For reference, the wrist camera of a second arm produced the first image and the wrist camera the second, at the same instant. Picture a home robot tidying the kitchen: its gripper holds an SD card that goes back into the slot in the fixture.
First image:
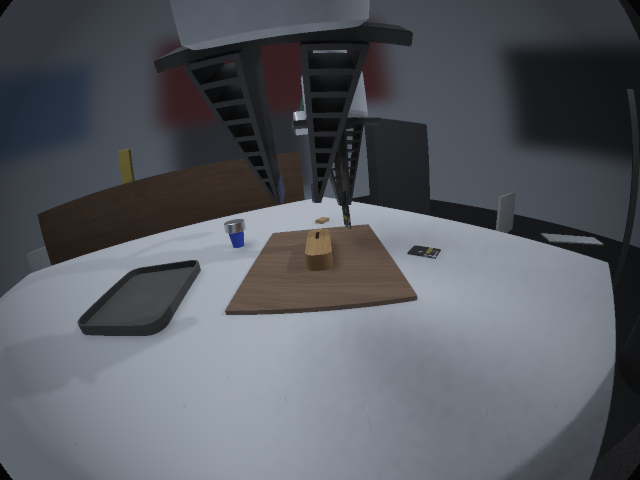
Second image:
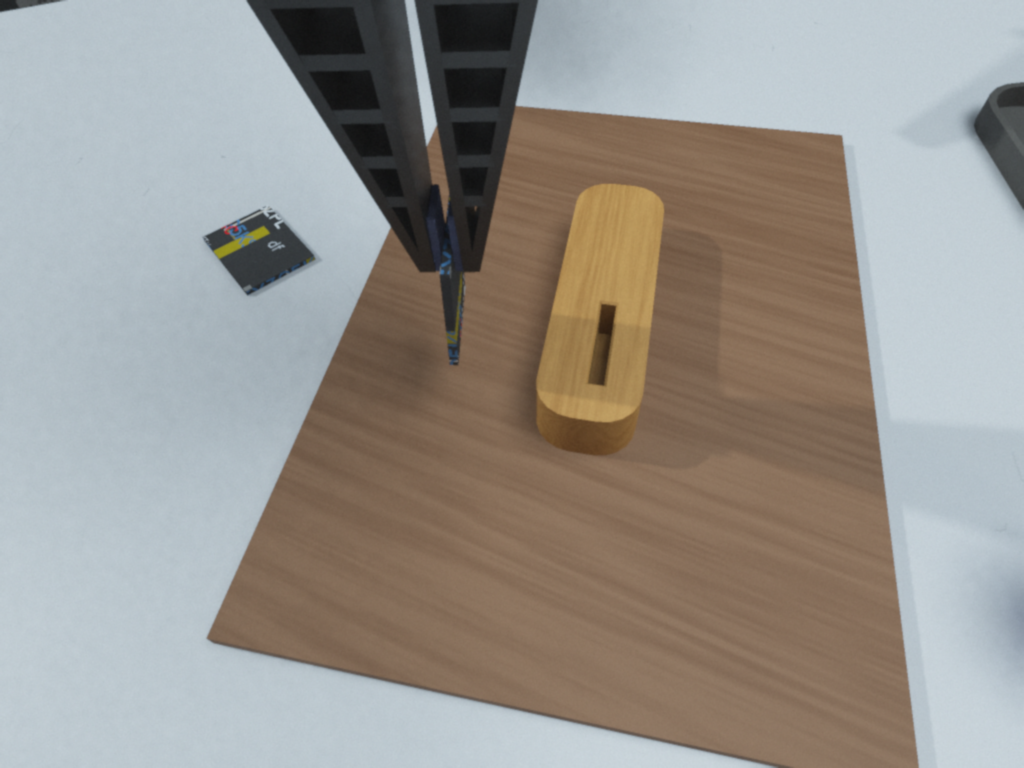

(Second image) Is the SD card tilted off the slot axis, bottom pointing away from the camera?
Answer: Yes
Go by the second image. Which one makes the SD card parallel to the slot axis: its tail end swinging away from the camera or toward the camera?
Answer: Away
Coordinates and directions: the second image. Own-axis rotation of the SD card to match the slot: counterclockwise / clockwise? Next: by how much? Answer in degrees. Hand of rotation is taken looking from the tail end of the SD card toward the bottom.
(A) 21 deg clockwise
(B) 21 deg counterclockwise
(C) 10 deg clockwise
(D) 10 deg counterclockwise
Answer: C
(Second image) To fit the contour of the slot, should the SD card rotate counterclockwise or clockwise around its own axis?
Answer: Clockwise
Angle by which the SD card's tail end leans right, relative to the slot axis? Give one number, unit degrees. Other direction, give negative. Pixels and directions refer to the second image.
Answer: 3
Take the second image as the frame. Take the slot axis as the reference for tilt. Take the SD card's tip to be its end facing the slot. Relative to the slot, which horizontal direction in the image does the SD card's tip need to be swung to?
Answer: Right
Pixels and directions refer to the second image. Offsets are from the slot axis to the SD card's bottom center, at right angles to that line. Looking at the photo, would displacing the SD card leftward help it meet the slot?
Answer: No
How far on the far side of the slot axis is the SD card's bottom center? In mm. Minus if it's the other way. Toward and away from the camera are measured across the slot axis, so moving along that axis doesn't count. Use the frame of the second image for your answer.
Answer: 2
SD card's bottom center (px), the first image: (347, 226)
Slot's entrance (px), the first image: (317, 235)
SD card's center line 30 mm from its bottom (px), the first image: (344, 201)
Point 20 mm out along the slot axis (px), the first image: (315, 217)
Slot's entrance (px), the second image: (602, 341)
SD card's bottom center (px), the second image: (457, 325)
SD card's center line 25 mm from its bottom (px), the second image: (451, 254)
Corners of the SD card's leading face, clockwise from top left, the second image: (457, 287), (465, 288), (458, 365), (449, 365)
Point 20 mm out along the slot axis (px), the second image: (609, 285)
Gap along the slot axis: 5 mm
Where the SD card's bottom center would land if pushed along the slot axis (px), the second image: (459, 337)
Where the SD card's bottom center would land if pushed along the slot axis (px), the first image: (348, 230)
